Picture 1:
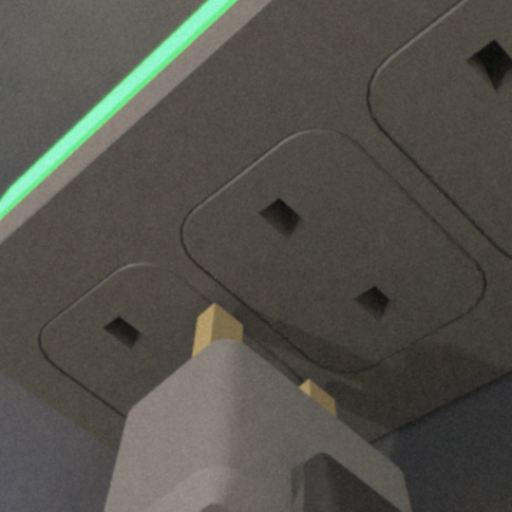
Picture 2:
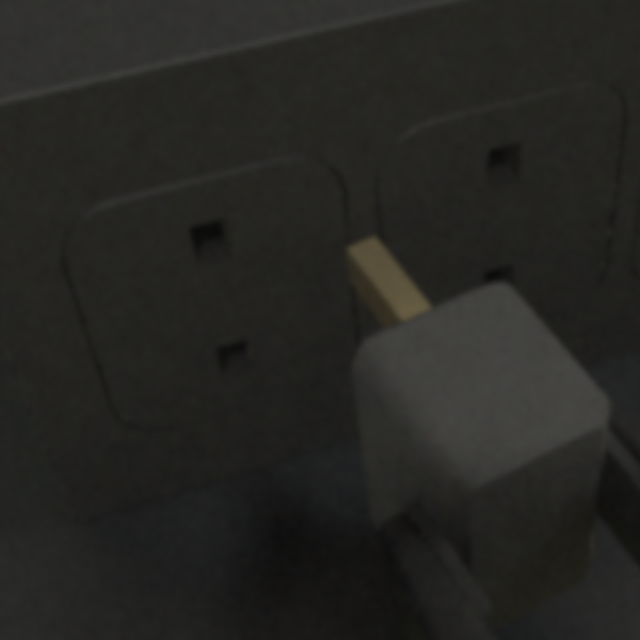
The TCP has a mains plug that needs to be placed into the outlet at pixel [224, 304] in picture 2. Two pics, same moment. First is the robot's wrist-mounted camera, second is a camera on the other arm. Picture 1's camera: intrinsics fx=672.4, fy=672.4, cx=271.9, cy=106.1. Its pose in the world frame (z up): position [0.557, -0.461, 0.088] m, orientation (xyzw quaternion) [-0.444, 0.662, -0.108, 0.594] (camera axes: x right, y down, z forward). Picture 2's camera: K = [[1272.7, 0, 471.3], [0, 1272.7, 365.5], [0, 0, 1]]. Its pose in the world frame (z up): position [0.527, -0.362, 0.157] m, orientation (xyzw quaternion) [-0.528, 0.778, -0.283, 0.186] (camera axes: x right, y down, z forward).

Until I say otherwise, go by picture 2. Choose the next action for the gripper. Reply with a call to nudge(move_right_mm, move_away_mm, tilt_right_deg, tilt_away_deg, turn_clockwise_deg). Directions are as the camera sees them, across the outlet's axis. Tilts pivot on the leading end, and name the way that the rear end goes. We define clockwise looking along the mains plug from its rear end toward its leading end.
nudge(-16.5, -9.7, -9, -1, 1)
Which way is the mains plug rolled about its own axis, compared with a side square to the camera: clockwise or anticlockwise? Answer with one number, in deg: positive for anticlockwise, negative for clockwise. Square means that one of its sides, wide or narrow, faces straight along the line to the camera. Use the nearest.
-20
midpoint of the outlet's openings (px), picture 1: (171, 369)
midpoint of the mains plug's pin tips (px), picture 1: (268, 357)
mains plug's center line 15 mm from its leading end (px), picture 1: (268, 428)
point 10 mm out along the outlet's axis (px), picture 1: (157, 417)
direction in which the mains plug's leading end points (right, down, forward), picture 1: [-0.01, -0.35, 0.94]
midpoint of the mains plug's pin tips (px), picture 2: (367, 315)
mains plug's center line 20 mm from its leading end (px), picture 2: (443, 417)
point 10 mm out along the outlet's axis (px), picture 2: (245, 360)
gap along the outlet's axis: 2.5 mm
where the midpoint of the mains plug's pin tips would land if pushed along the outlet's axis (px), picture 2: (361, 302)
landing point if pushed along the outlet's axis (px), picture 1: (269, 345)
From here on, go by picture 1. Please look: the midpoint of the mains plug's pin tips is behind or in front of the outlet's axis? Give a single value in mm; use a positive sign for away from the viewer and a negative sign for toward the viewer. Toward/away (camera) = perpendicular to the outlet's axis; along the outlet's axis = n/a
-10.7
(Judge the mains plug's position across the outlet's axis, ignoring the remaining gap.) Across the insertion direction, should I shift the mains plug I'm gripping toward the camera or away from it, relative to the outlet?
I should shift it away from the camera.
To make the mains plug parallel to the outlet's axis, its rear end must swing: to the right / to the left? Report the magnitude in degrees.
left, 5 degrees
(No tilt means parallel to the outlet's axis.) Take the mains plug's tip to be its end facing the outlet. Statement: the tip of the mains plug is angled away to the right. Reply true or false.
false
